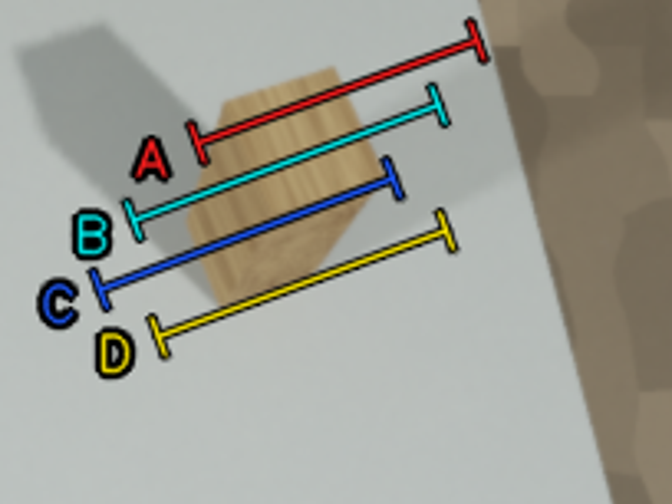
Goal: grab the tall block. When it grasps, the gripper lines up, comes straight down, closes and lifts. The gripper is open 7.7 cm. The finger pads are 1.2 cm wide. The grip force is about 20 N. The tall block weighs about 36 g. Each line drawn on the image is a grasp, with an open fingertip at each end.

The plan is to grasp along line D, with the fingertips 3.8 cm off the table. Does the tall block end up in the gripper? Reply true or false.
false
